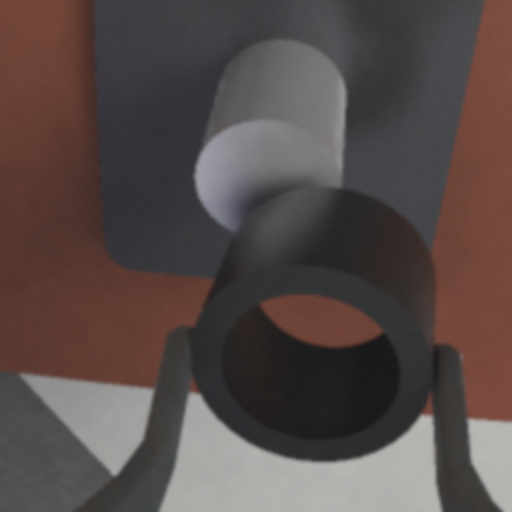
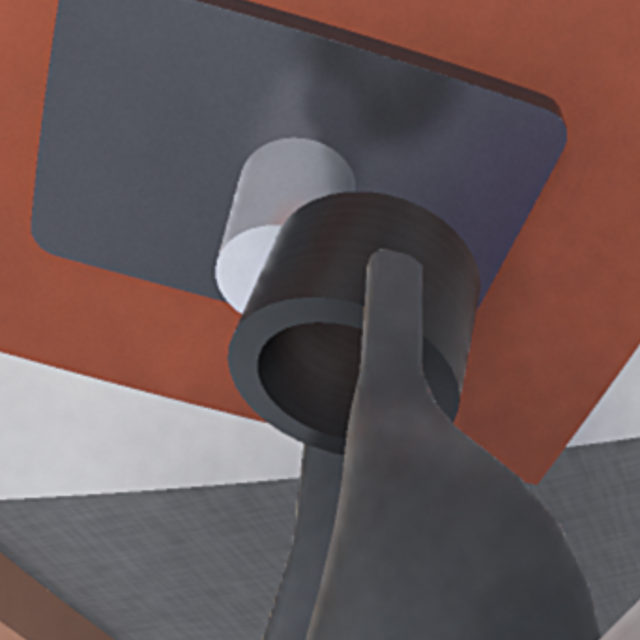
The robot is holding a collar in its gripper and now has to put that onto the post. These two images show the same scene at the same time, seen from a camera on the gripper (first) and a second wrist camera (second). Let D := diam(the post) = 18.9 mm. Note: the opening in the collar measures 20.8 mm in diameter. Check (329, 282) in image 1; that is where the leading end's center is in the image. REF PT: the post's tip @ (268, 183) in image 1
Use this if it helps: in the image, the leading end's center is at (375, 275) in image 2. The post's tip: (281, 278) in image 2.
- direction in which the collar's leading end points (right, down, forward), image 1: [0.09, -0.52, 0.85]
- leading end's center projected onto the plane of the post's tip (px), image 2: (376, 250)
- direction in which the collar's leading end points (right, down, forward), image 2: [0.19, -0.67, 0.71]

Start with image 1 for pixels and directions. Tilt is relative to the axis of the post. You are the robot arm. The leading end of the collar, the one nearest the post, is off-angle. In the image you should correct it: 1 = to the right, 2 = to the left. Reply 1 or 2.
2

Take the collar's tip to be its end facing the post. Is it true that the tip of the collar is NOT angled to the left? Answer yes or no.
yes

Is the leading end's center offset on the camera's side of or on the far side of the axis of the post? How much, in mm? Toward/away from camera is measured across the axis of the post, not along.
11.1 mm to the far side

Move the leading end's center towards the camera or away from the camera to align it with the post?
towards
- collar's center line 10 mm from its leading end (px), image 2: (358, 328)
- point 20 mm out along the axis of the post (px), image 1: (251, 285)

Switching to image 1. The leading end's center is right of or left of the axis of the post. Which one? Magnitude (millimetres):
9.3 mm right
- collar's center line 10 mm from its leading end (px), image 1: (320, 324)
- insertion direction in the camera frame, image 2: [0.02, -0.65, 0.76]

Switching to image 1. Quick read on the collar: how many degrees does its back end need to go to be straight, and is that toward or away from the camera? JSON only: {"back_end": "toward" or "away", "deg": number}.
{"back_end": "away", "deg": 9}
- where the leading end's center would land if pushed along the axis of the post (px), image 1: (331, 257)
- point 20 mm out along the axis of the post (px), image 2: (264, 381)

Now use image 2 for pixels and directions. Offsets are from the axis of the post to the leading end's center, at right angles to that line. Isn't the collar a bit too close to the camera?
Yes
